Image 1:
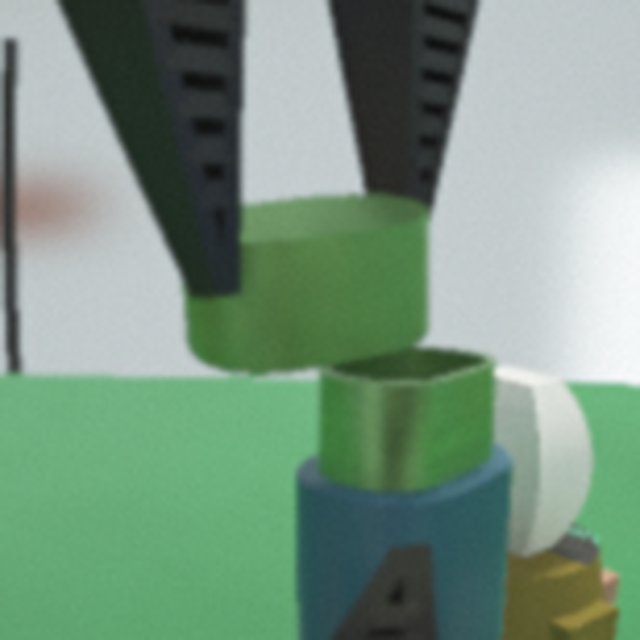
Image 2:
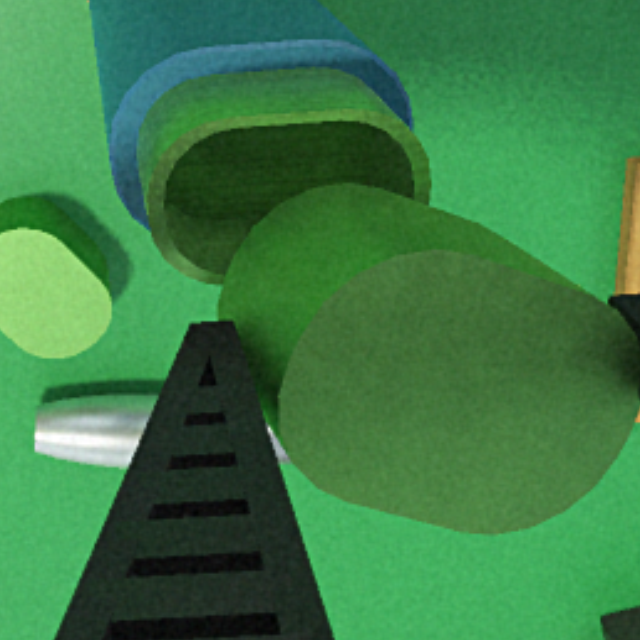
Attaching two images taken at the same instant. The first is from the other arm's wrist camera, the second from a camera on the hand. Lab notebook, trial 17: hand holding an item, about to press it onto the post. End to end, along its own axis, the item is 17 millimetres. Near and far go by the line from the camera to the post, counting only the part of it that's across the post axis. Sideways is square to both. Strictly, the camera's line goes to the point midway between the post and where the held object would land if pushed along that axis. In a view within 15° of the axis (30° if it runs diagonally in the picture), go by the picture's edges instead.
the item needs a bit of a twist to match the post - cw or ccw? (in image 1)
ccw

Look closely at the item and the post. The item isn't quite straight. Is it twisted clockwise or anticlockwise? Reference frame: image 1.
clockwise

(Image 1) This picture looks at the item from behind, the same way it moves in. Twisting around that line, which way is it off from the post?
Clockwise.

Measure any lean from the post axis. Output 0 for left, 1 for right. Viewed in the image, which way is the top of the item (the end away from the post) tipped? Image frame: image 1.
0

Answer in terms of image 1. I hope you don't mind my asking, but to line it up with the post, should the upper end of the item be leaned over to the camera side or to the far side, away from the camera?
Far side

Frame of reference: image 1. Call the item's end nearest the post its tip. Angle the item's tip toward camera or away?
toward

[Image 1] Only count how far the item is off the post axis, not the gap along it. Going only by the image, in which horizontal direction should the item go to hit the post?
Rightward

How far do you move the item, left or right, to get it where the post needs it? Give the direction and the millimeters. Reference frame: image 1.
14.4 mm right

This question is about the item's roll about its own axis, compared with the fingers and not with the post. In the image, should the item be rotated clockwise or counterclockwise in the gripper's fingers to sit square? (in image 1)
counterclockwise

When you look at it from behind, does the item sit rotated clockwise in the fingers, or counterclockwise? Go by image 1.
clockwise
